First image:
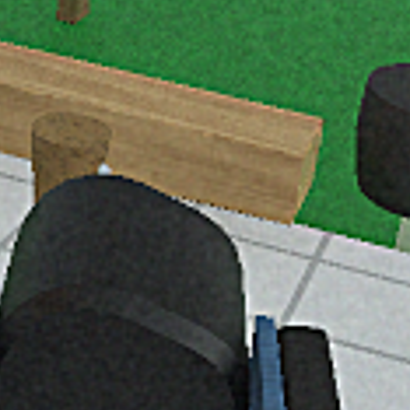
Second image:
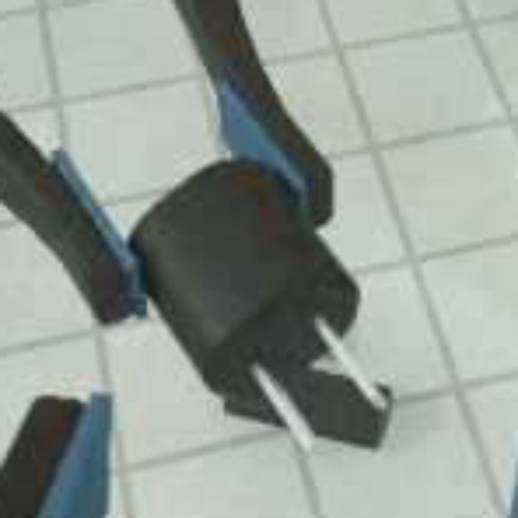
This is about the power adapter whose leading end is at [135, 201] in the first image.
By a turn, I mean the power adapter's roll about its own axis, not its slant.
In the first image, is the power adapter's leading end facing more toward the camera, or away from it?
away
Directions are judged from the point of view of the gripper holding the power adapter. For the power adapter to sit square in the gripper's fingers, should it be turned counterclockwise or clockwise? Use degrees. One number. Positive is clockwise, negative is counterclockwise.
-23.5
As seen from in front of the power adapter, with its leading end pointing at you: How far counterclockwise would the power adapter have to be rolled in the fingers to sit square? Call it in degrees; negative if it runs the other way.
-23.5
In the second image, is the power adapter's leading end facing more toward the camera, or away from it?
toward
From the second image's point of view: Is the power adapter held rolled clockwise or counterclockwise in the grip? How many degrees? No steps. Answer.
counterclockwise, 23.5 deg
